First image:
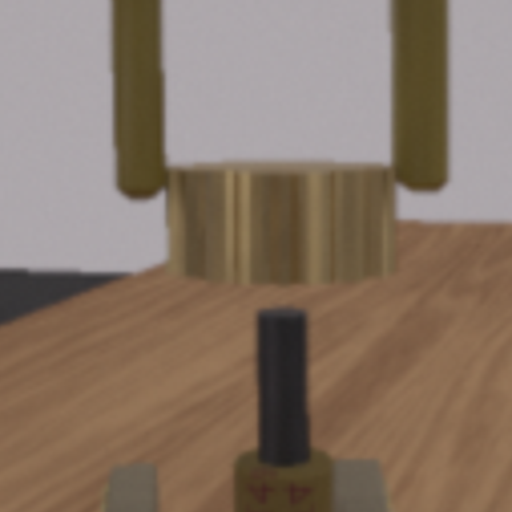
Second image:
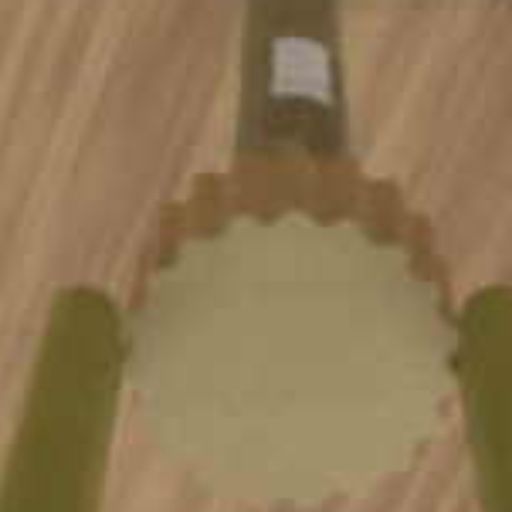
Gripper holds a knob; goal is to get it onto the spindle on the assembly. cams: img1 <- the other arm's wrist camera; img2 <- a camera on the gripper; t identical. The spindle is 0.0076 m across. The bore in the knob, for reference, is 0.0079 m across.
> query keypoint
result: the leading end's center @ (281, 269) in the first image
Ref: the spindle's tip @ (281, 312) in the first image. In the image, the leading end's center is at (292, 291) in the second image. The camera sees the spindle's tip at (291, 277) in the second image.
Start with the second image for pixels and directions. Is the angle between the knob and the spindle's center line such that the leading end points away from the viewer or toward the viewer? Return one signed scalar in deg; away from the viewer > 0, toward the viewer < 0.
-2
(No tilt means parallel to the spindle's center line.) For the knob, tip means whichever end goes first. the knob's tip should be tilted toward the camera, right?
no
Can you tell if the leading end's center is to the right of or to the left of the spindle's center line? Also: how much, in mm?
0.1 mm right
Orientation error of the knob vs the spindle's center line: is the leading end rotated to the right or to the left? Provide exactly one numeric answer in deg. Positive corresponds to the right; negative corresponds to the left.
1
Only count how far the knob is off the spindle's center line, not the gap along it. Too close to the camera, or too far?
Too close.
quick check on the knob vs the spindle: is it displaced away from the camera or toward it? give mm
toward the camera, 1.5 mm
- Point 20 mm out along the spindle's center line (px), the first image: (278, 174)
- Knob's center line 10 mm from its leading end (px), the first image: (280, 200)
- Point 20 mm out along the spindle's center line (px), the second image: (292, 368)
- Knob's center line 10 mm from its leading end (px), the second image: (290, 339)
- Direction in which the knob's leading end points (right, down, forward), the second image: [0.02, -0.33, 0.94]
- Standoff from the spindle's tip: 6.5 mm
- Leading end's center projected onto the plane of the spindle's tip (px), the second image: (292, 264)
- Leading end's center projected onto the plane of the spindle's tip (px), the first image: (281, 314)
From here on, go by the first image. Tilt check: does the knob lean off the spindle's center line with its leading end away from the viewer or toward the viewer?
Toward
